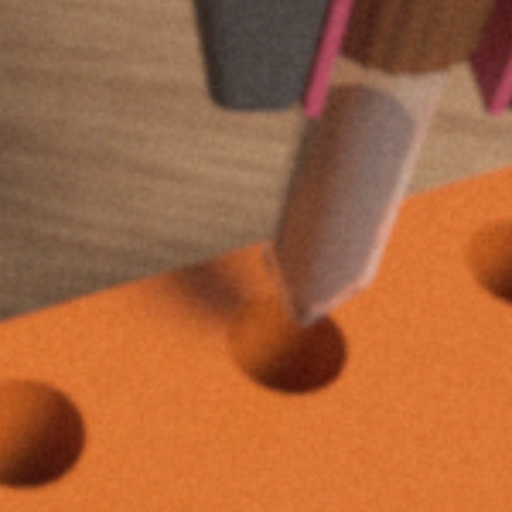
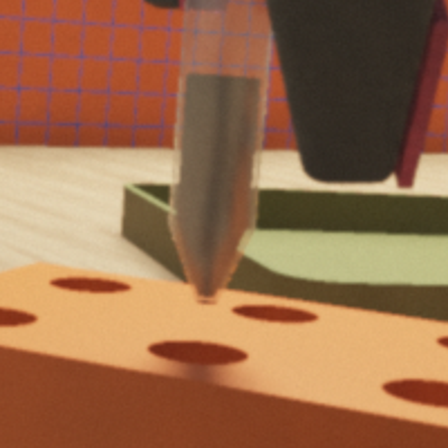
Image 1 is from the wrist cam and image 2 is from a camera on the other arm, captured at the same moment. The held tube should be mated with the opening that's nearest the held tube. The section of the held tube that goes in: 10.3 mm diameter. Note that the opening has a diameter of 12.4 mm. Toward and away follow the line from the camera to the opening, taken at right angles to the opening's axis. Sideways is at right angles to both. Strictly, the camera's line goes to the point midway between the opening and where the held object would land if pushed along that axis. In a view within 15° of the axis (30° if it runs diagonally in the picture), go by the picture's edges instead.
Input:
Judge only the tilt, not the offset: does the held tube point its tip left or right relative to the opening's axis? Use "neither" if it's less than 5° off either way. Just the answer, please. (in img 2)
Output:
neither
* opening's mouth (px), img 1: (286, 343)
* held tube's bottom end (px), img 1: (299, 314)
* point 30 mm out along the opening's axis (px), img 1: (350, 140)
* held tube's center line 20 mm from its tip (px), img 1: (342, 178)
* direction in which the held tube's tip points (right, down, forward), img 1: [-0.02, 0.65, 0.76]
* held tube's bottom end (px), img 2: (205, 302)
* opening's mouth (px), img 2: (197, 352)
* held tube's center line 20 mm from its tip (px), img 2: (219, 136)
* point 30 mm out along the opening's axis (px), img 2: (217, 103)
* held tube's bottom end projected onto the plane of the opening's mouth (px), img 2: (201, 351)
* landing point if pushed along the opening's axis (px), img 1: (288, 350)
